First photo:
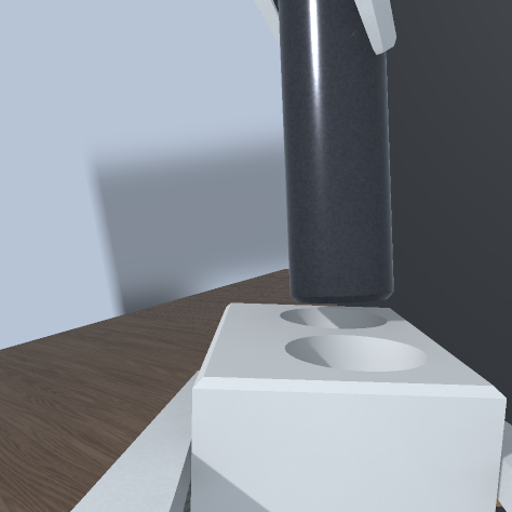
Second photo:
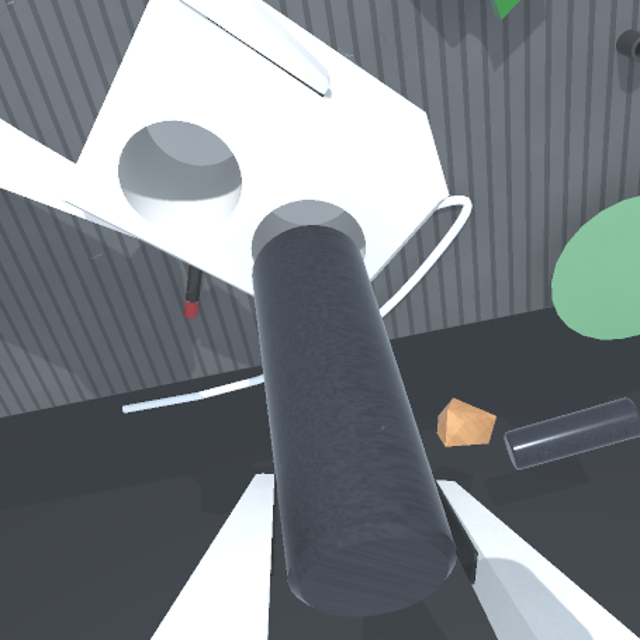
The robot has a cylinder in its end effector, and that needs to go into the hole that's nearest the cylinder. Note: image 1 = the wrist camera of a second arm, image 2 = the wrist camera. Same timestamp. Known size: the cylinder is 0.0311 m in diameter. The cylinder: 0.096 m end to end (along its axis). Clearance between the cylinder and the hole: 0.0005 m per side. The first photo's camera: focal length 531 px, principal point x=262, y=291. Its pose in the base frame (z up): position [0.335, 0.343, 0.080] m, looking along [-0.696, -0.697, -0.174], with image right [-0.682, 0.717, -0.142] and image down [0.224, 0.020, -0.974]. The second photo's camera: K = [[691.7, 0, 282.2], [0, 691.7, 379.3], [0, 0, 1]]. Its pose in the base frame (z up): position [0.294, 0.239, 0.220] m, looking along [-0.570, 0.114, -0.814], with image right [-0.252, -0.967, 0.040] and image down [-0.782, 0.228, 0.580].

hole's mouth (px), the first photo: x=332, y=317
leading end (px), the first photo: x=341, y=300
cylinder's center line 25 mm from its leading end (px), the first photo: x=338, y=217
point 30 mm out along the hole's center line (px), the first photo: x=338, y=217
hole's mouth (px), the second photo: x=308, y=250
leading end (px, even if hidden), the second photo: x=307, y=269
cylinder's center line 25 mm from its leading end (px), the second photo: x=319, y=327
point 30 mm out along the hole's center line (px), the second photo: x=308, y=319
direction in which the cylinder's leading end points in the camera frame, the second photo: [-0.10, -0.70, 0.71]
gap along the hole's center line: 5.2 mm
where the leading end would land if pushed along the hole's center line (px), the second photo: x=307, y=258
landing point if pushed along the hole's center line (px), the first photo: x=340, y=316
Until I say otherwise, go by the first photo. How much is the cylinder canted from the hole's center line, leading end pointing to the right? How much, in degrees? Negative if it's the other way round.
5.1
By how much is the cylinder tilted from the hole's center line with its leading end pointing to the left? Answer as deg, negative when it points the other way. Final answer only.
-5.1
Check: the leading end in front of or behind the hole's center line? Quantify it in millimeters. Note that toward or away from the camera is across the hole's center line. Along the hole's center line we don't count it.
1.5 mm behind
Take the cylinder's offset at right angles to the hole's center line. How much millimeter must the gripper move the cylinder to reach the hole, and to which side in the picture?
2.3 mm to the left
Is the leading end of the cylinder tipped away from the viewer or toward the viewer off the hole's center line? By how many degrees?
5.2° toward
